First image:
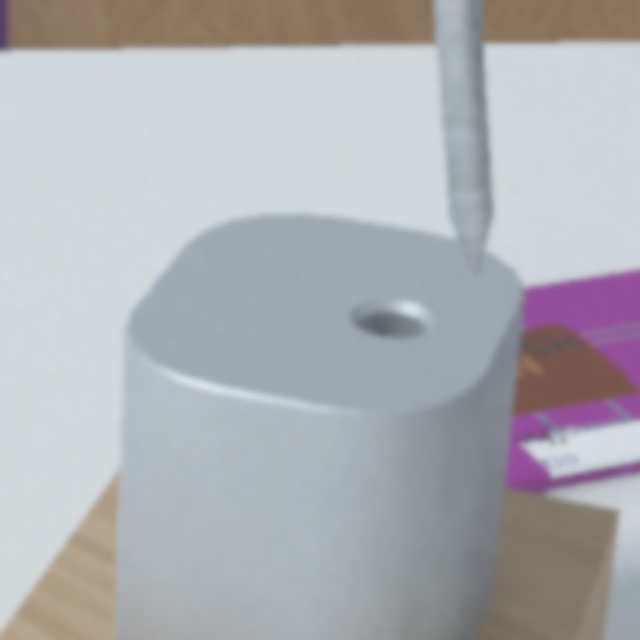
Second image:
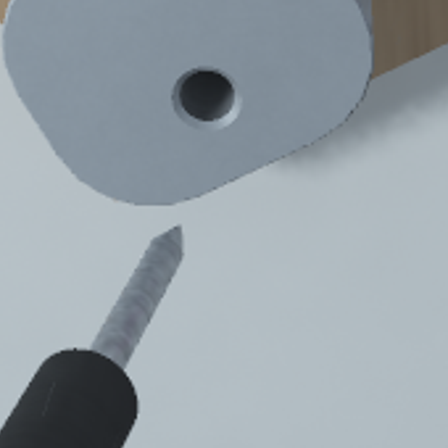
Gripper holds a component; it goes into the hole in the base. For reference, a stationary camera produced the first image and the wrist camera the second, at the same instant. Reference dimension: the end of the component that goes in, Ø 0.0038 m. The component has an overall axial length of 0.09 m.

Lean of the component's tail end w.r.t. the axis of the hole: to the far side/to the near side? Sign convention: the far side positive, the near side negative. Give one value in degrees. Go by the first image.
-5
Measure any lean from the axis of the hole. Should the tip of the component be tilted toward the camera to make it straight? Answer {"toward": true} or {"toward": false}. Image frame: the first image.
{"toward": true}
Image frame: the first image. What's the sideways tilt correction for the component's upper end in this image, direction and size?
Right, 8°
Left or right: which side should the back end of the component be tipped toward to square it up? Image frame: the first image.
Right
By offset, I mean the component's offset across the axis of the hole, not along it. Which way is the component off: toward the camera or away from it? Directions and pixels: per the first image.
Toward the camera, 8.9 mm.
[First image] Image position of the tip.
[475, 273]
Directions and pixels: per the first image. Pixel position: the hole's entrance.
[393, 318]
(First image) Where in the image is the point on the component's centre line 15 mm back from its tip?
[464, 115]
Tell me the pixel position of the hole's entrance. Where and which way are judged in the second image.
[206, 99]
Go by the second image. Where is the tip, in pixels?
[179, 227]
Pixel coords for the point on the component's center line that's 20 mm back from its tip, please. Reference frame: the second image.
[129, 318]
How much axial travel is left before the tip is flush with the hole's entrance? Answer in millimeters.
9.2 mm
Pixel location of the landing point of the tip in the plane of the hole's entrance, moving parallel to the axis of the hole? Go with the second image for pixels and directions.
[186, 186]
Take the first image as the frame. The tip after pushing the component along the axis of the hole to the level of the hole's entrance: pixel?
[466, 370]
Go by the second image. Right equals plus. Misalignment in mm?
-0.7 mm
